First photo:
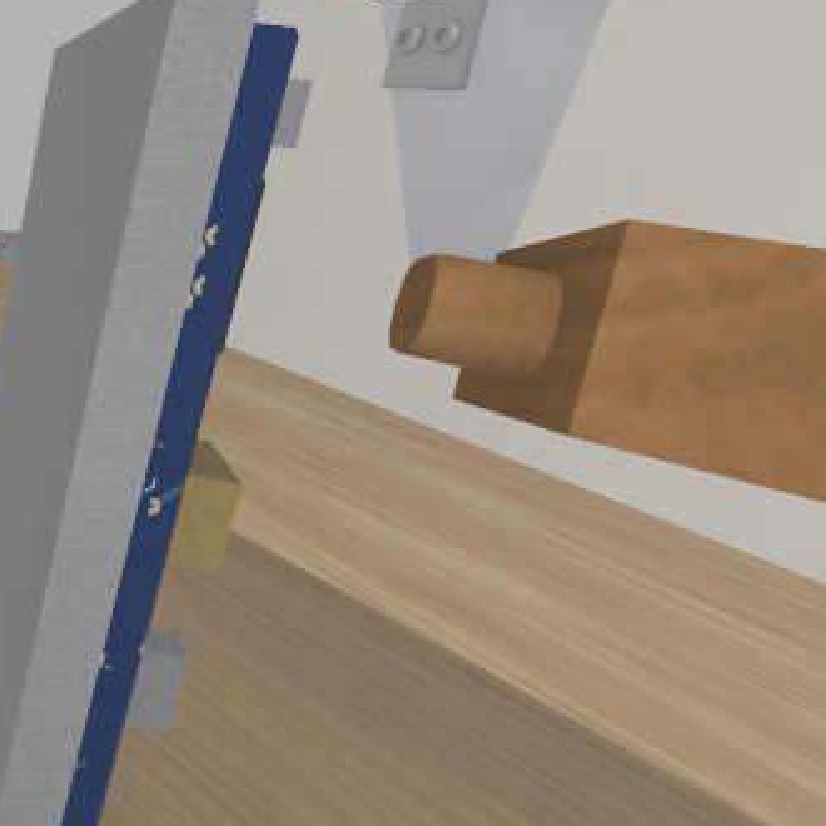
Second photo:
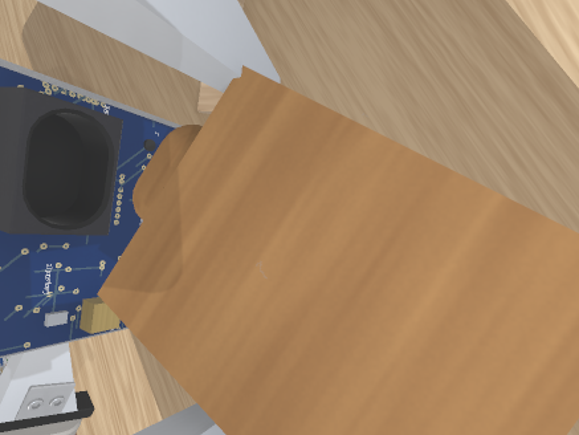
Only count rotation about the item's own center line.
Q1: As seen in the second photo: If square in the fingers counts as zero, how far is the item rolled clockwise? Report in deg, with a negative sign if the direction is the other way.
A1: 12
